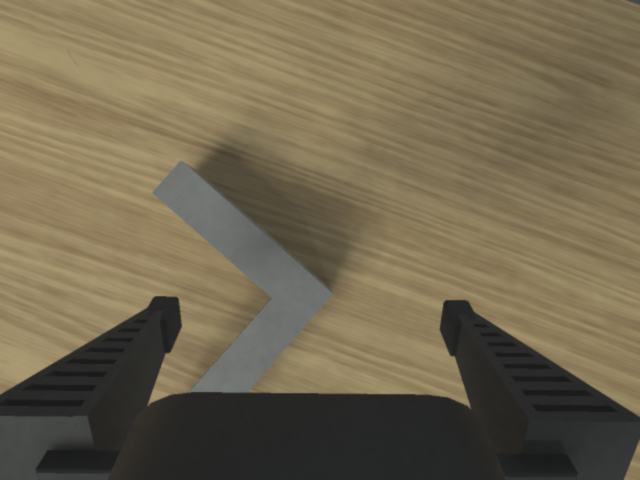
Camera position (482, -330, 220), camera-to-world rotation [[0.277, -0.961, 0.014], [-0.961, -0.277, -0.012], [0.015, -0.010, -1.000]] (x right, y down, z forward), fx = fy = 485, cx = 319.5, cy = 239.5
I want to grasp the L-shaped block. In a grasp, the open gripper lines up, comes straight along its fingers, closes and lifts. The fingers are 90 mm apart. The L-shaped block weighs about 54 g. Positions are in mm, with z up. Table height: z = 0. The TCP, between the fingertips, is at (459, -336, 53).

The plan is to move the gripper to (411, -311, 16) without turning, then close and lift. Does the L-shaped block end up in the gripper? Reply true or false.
true
